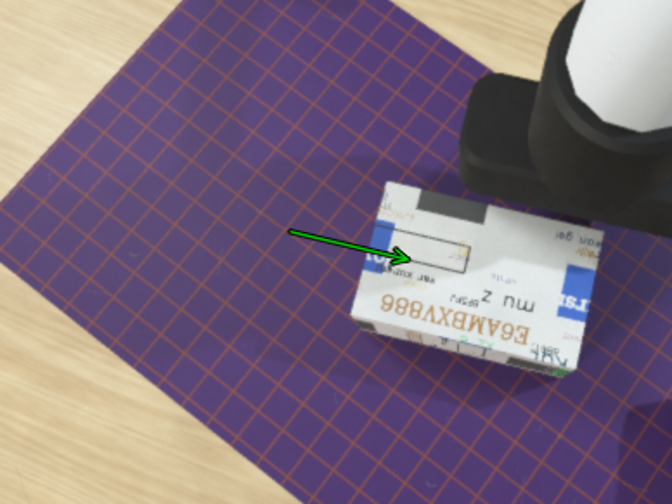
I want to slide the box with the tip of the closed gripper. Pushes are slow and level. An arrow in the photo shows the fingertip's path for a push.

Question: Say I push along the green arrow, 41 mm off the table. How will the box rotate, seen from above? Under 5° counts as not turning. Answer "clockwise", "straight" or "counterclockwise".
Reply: straight
